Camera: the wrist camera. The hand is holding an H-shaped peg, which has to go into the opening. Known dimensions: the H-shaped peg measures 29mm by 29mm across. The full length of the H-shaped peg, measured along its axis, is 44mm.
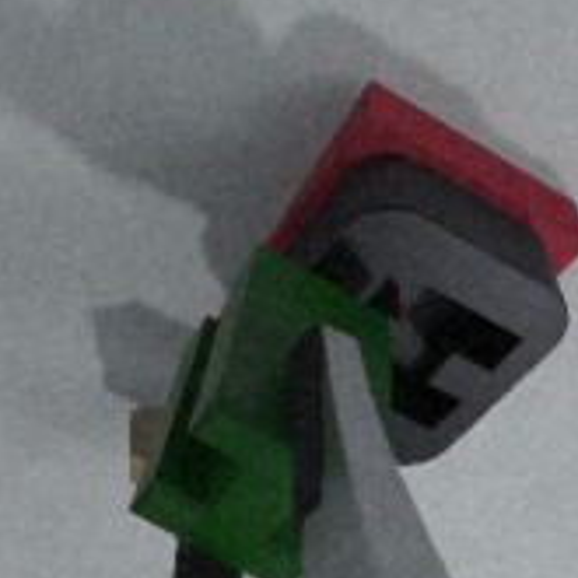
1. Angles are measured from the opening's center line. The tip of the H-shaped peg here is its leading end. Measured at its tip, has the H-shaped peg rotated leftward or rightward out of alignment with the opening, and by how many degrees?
Rightward, 3°
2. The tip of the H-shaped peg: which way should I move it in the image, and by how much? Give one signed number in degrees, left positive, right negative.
3°
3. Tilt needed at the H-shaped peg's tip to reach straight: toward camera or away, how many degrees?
Toward, 2°
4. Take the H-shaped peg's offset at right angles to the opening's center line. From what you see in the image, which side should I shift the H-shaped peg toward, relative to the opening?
The right
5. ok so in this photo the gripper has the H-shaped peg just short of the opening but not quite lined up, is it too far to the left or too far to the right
too far to the left
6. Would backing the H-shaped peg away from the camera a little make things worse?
No
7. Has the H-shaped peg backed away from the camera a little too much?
No
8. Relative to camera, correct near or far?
Far
